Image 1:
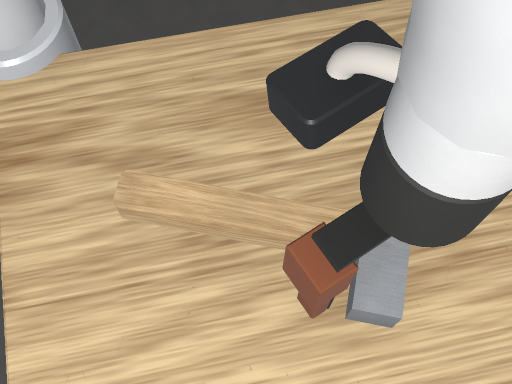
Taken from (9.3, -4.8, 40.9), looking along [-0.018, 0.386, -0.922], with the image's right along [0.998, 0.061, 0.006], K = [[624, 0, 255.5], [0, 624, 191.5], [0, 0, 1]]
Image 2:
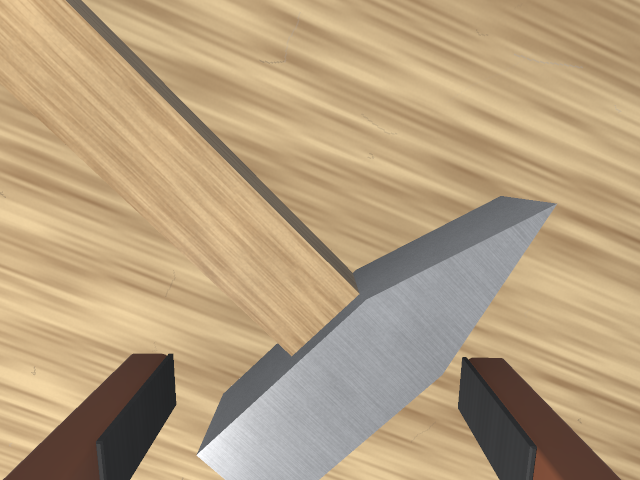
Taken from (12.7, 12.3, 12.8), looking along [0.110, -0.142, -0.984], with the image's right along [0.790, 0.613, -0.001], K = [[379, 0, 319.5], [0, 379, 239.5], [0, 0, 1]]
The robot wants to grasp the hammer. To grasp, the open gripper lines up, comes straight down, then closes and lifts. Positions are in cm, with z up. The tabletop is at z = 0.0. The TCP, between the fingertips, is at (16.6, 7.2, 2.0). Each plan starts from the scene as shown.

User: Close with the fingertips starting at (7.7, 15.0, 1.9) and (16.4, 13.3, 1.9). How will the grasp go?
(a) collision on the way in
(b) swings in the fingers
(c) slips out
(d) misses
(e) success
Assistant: a

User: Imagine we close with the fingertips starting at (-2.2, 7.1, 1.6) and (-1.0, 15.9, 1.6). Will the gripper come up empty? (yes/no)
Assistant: yes

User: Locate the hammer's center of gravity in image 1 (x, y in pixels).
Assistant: (369, 244)
